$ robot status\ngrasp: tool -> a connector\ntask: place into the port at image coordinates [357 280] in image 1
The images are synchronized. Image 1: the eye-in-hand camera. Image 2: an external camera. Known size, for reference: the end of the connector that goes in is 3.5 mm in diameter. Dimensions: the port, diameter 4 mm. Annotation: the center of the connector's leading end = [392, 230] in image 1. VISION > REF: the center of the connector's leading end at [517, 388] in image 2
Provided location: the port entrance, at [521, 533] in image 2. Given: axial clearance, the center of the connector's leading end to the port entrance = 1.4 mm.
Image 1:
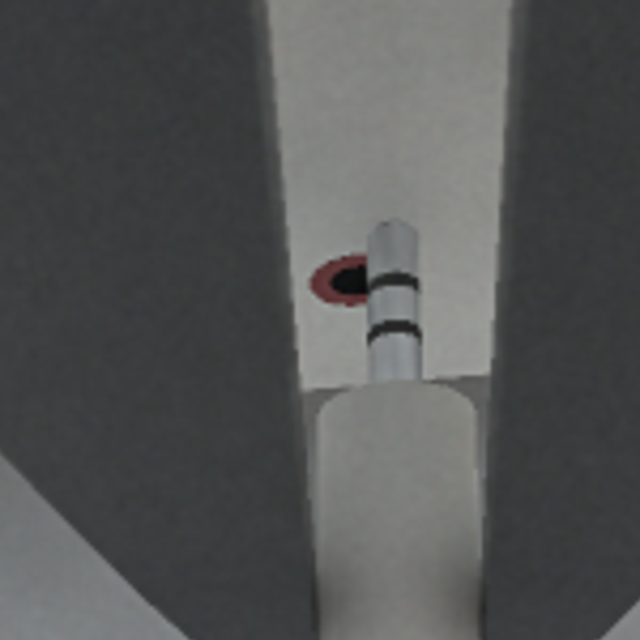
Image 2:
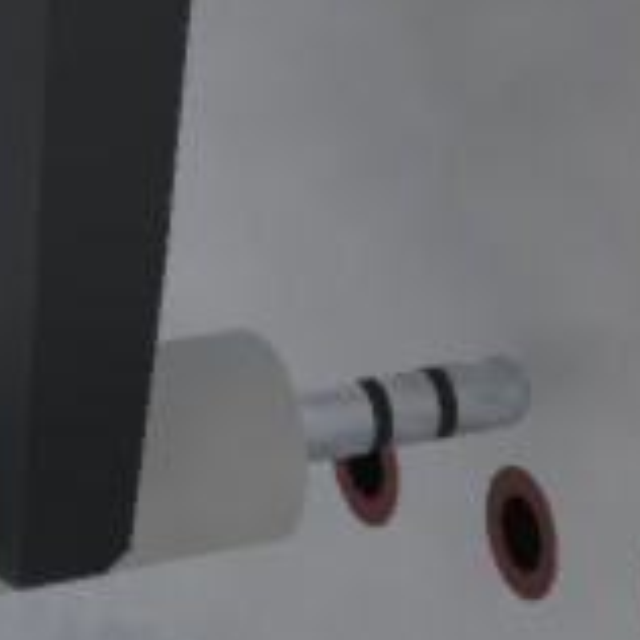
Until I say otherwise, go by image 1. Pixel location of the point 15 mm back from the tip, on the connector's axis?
[396, 432]
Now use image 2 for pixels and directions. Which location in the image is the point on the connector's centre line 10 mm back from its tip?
[333, 421]
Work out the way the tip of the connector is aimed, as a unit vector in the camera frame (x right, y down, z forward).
[0.87, -0.17, 0.46]
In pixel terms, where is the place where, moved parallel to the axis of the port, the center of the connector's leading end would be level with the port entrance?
[541, 383]
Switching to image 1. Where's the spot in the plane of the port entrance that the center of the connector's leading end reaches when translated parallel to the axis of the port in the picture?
[391, 211]
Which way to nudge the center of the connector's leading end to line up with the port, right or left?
Left
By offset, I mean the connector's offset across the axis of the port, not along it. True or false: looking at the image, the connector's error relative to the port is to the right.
True
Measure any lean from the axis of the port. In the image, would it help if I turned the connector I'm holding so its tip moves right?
No
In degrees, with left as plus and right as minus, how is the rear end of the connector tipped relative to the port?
+3°
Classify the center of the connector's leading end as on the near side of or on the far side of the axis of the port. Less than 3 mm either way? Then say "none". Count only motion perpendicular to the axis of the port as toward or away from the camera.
Near side
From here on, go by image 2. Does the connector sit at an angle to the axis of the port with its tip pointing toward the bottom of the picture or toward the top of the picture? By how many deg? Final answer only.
Down, 1°
